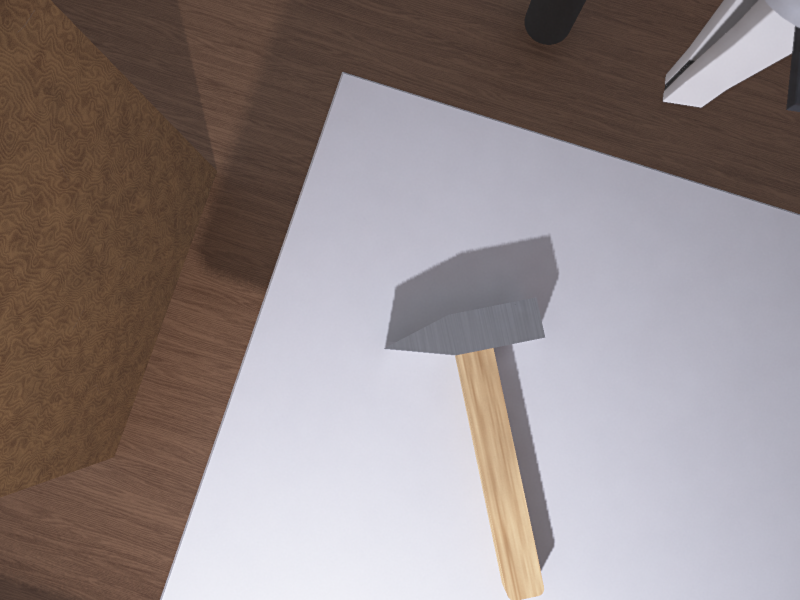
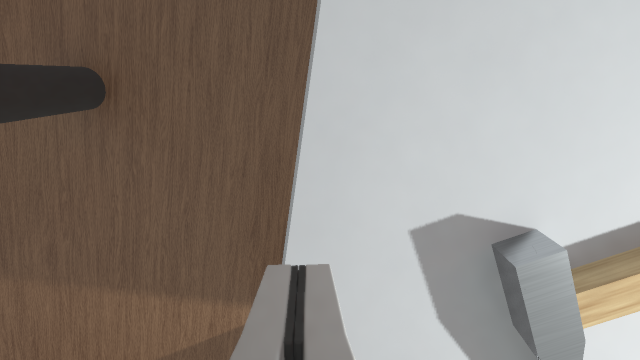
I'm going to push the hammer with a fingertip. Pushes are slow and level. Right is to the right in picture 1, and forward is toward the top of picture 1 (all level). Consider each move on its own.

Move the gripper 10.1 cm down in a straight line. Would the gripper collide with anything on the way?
No

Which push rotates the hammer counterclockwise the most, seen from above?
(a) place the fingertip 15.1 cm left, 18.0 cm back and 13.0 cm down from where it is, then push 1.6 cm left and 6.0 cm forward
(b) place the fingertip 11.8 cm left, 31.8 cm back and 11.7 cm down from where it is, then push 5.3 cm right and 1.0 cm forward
(b)

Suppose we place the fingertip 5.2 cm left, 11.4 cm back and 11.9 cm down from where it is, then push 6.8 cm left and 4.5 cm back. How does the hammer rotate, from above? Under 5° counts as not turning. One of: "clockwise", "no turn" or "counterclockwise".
no turn

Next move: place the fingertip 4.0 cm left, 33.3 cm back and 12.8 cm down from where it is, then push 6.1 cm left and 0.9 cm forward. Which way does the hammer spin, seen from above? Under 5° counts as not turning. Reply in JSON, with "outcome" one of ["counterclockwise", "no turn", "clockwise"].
{"outcome": "clockwise"}

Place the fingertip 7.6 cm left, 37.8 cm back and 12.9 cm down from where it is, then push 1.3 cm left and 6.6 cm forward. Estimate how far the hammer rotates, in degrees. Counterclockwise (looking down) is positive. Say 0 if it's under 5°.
0

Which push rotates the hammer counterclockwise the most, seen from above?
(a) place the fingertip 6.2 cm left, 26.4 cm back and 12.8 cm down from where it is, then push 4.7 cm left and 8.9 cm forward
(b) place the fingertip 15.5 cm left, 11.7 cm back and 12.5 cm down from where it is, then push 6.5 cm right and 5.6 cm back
(b)
